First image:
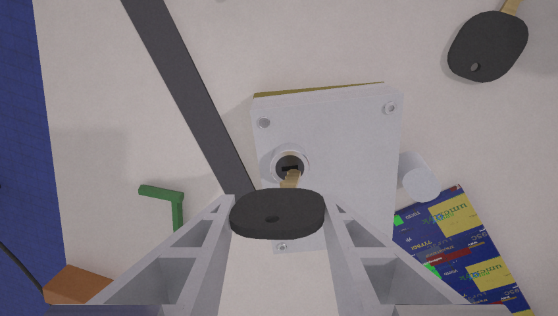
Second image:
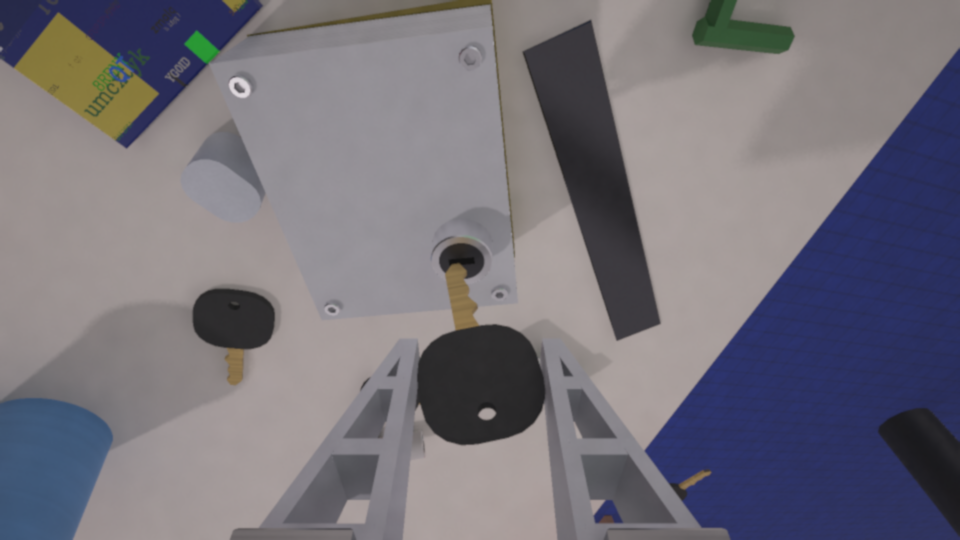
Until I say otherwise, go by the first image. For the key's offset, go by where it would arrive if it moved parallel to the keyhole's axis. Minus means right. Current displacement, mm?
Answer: -1.5 mm
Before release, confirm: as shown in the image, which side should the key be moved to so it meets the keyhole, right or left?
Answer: Left
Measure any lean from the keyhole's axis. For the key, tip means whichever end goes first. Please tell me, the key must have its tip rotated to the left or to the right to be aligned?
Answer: To the left.
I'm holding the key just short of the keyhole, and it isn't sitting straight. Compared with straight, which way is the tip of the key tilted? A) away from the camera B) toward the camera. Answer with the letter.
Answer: A
